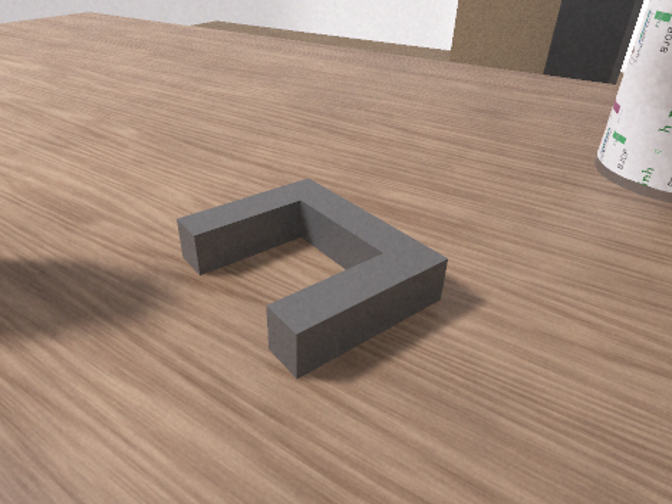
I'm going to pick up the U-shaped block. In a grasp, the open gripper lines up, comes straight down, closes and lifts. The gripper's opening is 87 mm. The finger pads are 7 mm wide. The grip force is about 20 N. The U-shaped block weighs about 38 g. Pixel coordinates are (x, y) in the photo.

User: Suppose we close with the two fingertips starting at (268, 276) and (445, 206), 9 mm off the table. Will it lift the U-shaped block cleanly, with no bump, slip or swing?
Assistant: Yes
